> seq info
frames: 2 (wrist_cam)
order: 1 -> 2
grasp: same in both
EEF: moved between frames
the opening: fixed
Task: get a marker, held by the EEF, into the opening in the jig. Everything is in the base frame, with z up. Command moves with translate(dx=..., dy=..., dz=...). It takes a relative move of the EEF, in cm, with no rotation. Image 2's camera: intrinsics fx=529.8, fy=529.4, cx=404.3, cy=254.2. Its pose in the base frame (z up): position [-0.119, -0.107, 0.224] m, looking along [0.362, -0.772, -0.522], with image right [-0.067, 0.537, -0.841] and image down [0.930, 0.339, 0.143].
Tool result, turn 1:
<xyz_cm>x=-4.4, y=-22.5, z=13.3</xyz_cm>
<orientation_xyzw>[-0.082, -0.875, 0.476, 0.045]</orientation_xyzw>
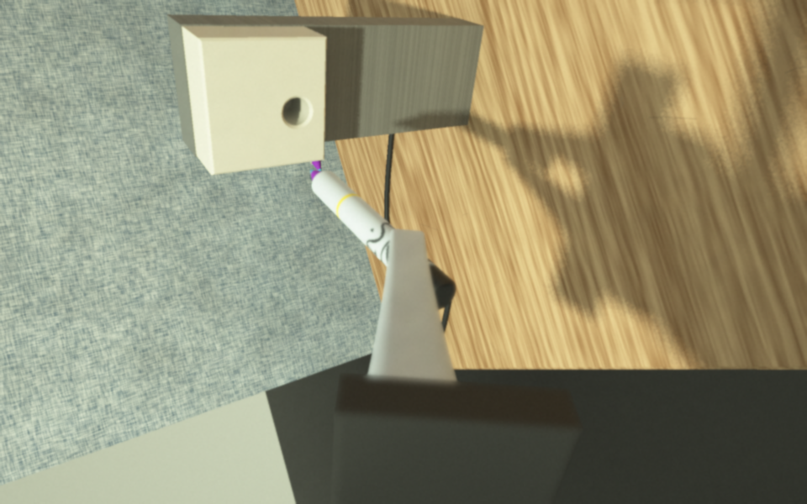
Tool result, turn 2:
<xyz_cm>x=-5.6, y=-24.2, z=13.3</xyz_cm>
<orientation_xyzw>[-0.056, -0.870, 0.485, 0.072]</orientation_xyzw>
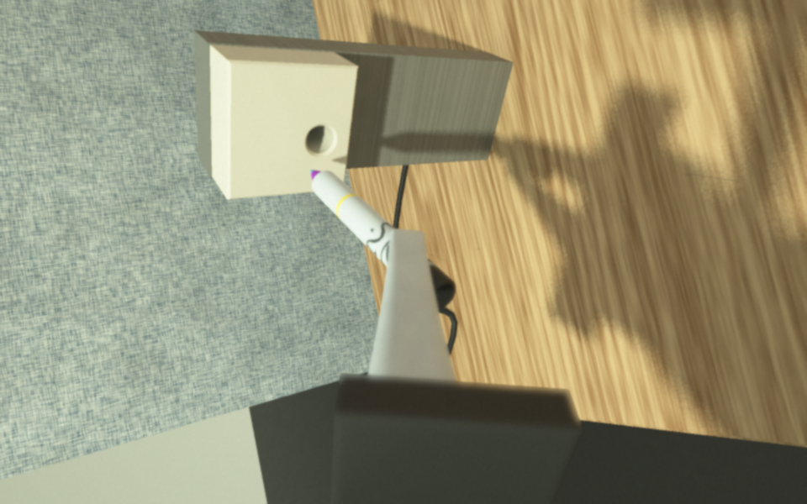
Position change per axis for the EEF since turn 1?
x=-1.2, y=-1.7, z=0.0
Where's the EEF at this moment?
x=-5.6, y=-24.2, z=13.3
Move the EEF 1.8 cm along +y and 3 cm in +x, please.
translate(dx=3.0, dy=1.8, dz=0.0)
